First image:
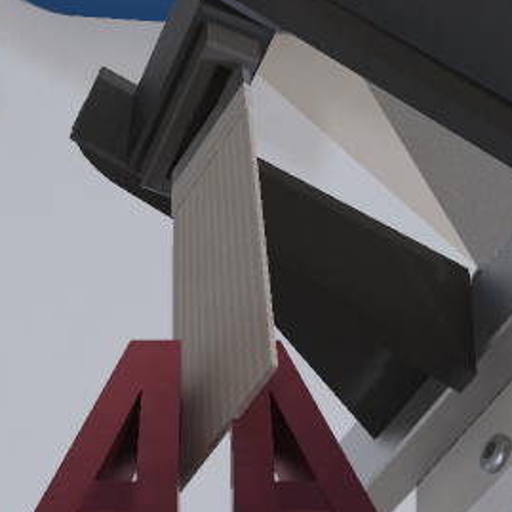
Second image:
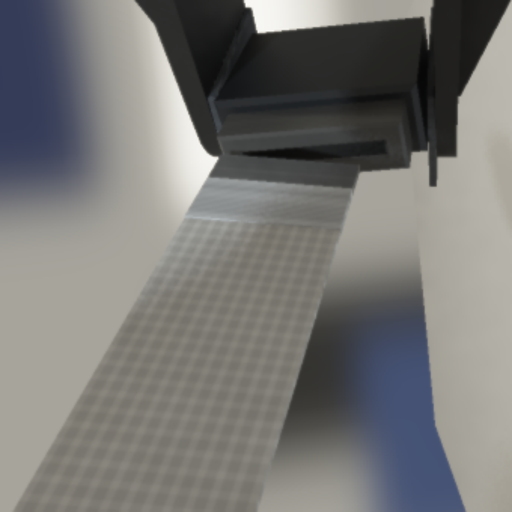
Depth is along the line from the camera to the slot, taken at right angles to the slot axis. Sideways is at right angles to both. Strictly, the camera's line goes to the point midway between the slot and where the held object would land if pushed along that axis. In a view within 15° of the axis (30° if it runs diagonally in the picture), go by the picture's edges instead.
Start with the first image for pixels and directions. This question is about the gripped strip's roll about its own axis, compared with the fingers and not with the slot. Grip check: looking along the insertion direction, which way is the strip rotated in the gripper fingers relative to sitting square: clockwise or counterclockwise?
Clockwise

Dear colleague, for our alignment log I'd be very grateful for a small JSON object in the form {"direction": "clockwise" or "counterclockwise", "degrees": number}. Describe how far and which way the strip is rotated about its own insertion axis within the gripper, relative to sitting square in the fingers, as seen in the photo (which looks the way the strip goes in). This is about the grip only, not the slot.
{"direction": "clockwise", "degrees": 31}

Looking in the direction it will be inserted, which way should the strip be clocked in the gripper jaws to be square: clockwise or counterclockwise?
Counterclockwise

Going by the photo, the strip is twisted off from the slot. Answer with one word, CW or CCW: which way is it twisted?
CW

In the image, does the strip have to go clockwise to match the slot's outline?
No.

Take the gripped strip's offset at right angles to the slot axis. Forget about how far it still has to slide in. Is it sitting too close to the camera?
Yes

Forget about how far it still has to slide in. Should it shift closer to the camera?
No

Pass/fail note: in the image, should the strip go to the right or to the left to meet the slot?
To the left

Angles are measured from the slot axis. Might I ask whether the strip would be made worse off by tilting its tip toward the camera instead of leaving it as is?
No

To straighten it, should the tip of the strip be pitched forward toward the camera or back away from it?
The tip should be pitched forward toward the camera.
